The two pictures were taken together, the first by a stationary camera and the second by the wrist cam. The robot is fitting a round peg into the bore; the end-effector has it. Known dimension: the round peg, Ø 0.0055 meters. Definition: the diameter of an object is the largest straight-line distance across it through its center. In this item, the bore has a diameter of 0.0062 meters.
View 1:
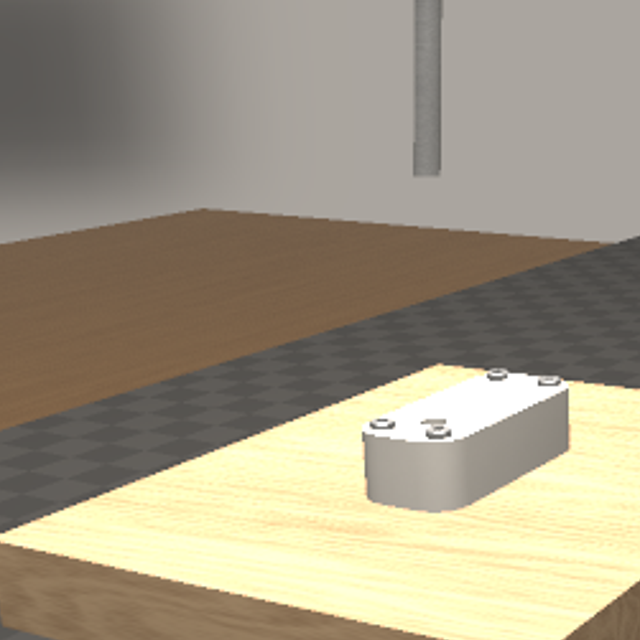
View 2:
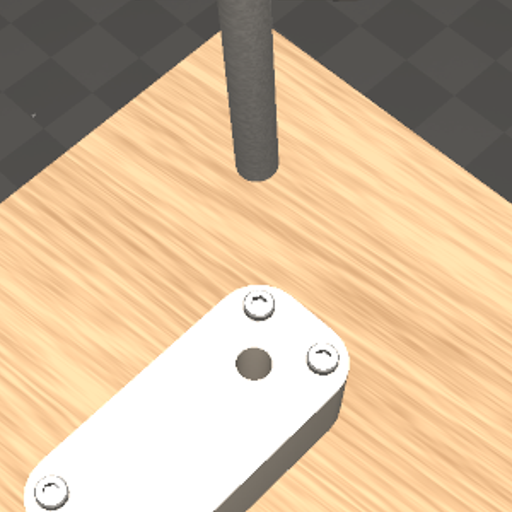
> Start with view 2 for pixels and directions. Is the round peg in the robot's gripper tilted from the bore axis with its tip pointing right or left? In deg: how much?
4° right
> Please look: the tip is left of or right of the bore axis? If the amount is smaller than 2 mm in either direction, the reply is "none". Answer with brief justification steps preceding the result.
Tip at (257, 163), bore at (254, 363)
Gap along the axis ≈ 53.9 mm
Pushed straight in, it lands at (248, 355)
Its miss has a component of 6.5 px left
Scale that way ≈ 6.0 px/mm
Offset = 6.5 / 6.0 = 1.1 mm
So: none
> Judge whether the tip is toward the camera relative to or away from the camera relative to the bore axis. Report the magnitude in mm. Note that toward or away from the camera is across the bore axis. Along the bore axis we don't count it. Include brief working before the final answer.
View 2: tip at (257, 163), bore at (254, 363)
View 1: tip at (427, 176), bore at (434, 422)
Let g be the gap along the axis, d the offset away from view 2's camera, and s the offset to the right in view 2
s ≈ -1.1 mm
In view 2 it looks 25.6 mm out along the axis: 0.45 g + 0.89 d + 0.01 s = 25.6
In view 1 it looks 51.4 mm out along the axis: 0.96 g - 0.28 d - 0.03 s = 51.4
Solving: g = 53.9 mm, d = 1.5 mm
So: 1.5 mm away
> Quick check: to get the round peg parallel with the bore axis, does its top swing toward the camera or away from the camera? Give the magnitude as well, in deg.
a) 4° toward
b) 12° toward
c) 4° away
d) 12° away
c
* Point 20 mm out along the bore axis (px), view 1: (429, 333)
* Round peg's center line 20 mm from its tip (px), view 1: (427, 77)
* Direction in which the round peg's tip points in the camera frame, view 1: [-0.04, 0.97, 0.23]
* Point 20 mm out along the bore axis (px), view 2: (257, 304)
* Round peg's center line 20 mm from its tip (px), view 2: (249, 68)
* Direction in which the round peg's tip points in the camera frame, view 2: [0.08, 0.39, 0.92]
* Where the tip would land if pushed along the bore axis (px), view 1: (439, 423)
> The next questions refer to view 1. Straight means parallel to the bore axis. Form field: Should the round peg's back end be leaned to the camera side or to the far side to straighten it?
The back end should be leaned 5° to the camera side.
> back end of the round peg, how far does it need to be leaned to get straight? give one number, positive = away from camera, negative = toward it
-5°
